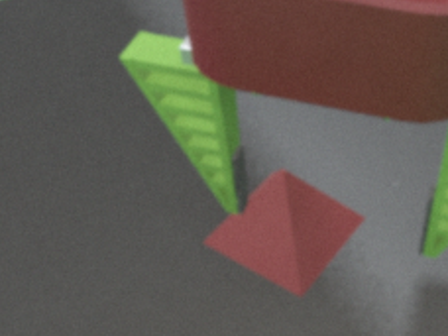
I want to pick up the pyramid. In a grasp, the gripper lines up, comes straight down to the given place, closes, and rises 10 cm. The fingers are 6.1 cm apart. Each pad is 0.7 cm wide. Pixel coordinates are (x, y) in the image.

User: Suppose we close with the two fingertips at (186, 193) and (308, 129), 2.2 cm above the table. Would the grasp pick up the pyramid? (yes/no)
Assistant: no
